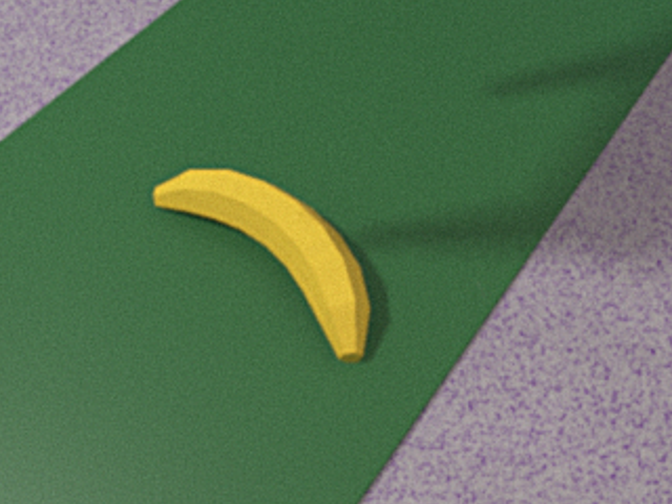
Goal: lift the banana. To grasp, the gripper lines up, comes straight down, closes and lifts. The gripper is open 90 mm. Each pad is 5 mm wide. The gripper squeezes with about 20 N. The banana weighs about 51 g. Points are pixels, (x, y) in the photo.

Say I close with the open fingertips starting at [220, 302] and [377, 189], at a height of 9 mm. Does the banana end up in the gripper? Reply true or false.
true
